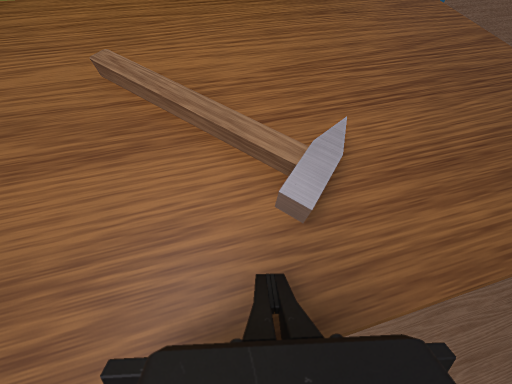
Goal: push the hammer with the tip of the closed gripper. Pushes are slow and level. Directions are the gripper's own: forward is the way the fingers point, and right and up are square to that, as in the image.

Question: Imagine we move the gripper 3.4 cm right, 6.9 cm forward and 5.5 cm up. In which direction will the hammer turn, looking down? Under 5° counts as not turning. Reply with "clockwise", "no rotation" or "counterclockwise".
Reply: counterclockwise

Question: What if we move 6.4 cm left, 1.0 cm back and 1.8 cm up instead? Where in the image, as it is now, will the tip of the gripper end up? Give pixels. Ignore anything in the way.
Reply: [147, 267]

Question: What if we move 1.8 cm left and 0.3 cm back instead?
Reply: [239, 282]
